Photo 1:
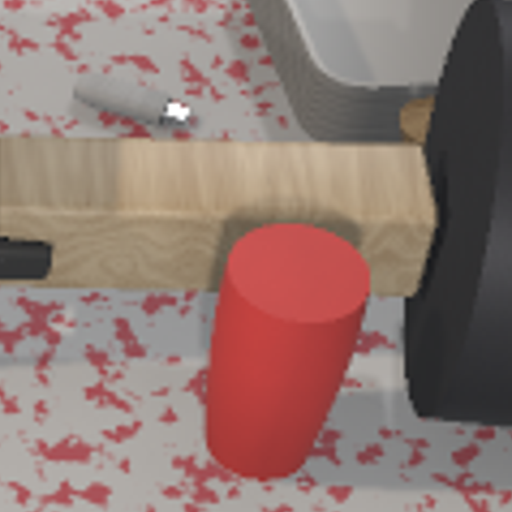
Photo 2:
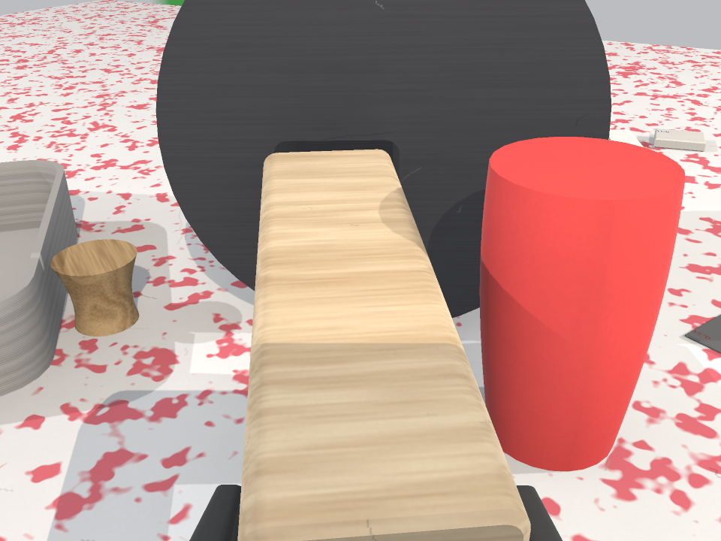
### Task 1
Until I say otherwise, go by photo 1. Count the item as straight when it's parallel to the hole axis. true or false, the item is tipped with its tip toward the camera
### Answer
false
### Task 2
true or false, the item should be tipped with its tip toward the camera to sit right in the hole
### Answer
true
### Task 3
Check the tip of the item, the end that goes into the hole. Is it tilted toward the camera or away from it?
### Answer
Away from it
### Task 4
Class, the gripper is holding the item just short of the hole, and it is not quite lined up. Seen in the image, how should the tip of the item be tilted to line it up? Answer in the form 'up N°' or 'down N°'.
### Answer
down 4.7°
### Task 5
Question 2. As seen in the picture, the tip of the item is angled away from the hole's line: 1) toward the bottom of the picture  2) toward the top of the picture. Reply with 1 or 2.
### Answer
2
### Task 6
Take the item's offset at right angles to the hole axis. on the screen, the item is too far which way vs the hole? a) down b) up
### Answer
b
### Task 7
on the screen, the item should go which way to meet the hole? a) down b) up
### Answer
a
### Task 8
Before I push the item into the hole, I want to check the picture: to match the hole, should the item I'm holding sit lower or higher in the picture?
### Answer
lower
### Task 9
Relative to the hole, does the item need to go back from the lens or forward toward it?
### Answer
Forward toward the lens, 2.4 mm.
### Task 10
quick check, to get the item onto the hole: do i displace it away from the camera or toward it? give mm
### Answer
toward the camera, 2.4 mm
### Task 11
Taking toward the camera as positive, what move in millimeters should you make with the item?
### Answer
2.4 mm
